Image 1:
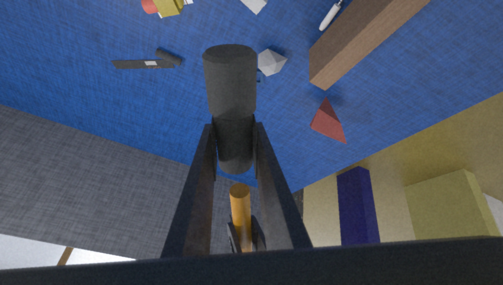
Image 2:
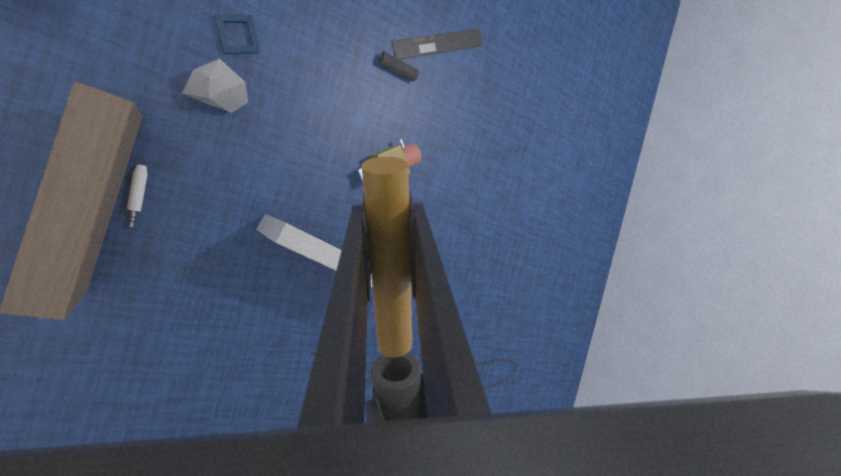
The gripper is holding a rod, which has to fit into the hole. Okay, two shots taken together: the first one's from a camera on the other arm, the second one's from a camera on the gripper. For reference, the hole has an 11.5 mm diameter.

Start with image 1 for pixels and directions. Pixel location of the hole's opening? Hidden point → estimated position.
[235, 163]
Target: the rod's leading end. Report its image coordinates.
[239, 190]
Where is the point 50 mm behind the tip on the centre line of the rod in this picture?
[243, 241]
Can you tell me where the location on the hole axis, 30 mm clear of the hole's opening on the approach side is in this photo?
[238, 200]
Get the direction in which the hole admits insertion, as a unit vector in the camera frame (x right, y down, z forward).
[0.00, -0.79, -0.61]
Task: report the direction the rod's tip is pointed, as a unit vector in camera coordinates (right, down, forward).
[-0.02, -0.80, -0.59]
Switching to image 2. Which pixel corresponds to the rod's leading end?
[394, 343]
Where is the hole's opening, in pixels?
[395, 368]
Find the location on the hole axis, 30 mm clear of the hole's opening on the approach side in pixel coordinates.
[393, 301]
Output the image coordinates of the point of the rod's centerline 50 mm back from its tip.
[387, 204]
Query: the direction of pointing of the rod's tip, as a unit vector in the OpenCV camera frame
[0.00, 0.85, 0.53]
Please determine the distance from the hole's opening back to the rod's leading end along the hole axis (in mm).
16.3 mm
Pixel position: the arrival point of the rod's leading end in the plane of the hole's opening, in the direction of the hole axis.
[396, 378]
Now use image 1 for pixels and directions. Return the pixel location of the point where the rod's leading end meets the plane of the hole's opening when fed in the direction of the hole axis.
[238, 168]
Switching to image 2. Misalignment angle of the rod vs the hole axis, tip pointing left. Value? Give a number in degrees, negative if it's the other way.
-1
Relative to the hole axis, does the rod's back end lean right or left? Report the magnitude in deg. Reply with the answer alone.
left, 1 degree
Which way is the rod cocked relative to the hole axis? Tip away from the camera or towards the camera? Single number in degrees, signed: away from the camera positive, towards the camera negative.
+2
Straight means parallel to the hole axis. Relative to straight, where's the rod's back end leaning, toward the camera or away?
It's leaning toward the camera.
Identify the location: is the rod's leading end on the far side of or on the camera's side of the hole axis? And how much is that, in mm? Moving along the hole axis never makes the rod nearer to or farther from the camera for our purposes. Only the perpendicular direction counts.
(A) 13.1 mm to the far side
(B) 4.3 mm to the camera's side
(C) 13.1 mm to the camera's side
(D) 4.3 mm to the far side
B
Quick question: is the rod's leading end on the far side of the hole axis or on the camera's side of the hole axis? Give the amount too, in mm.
camera's side, 4.3 mm
